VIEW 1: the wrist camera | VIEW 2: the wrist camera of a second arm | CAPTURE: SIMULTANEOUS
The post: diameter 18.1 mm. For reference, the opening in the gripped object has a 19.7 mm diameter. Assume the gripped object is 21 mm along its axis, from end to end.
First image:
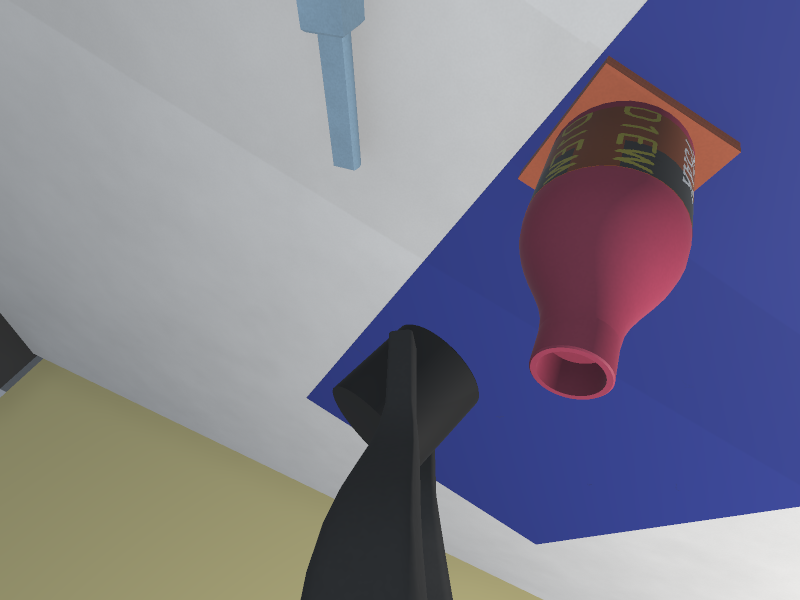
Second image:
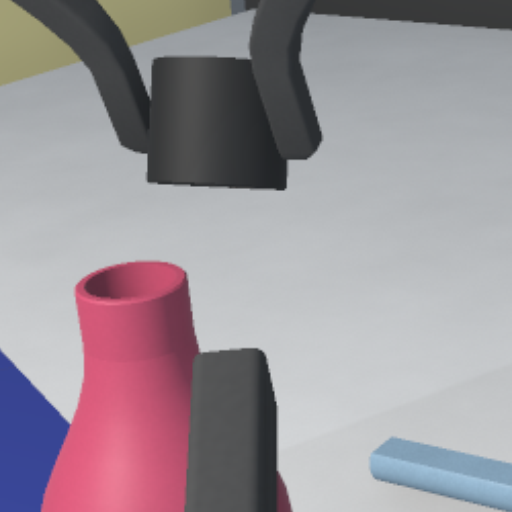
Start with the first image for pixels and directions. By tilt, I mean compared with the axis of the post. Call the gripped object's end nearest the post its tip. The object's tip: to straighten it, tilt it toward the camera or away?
Away, by 5°.

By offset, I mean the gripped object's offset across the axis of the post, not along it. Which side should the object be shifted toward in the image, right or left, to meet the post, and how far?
Right, 27.9 mm

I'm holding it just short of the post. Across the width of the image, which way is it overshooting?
To the left.

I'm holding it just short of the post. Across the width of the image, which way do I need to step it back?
To the right.

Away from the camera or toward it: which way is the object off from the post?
away

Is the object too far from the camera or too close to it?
Too far from the camera, by 4.7 mm.

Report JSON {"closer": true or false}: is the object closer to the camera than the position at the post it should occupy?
{"closer": false}

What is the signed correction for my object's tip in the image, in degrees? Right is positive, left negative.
-20°

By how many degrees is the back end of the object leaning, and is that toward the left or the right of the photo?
20°, toward the left.

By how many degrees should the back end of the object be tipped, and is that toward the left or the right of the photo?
20°, toward the right.
